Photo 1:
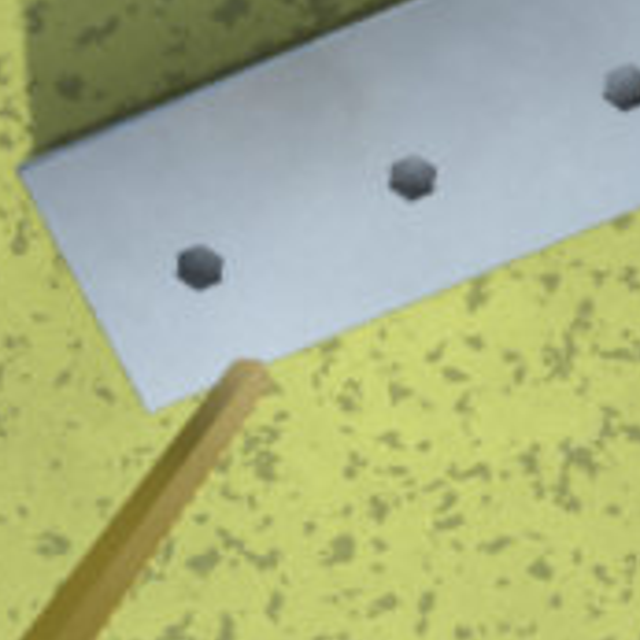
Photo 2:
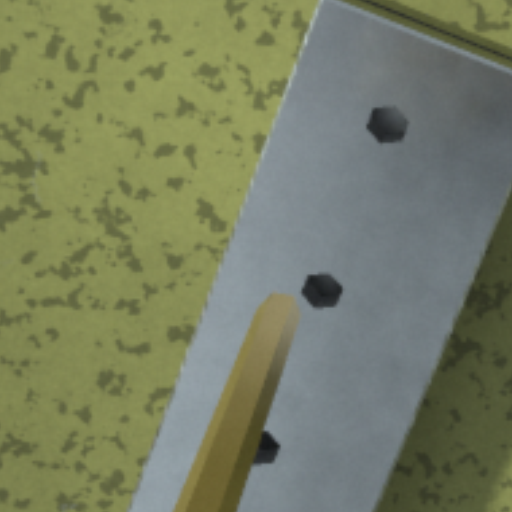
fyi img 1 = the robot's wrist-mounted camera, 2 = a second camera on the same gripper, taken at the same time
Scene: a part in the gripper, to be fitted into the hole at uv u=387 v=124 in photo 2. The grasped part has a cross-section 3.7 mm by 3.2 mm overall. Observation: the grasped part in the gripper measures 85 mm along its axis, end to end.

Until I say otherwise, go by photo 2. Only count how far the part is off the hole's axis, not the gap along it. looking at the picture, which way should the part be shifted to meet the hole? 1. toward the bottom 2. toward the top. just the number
2
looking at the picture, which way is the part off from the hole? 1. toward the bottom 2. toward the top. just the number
1
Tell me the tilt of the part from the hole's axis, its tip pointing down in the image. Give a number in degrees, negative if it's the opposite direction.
5
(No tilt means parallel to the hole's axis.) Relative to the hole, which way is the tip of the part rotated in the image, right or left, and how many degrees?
Left, 8 degrees
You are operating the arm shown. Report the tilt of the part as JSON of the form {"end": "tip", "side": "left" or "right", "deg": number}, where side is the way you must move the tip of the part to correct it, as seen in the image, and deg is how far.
{"end": "tip", "side": "right", "deg": 8}
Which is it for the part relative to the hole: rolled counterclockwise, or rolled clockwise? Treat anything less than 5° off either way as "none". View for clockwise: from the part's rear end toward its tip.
clockwise
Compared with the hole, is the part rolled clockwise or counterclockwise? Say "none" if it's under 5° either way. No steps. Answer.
clockwise
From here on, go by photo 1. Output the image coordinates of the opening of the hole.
(199, 267)
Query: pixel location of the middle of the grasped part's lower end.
(249, 378)
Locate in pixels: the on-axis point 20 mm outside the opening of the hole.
(168, 352)
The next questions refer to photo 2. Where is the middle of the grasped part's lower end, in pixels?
(279, 310)
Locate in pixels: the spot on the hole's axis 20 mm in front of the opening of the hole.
(346, 189)
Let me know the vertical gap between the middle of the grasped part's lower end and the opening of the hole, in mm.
31.6
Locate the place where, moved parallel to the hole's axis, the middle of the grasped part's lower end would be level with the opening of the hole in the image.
(355, 187)
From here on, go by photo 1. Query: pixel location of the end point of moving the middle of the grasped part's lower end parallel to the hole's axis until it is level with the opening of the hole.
(285, 239)
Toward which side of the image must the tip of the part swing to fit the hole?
Left
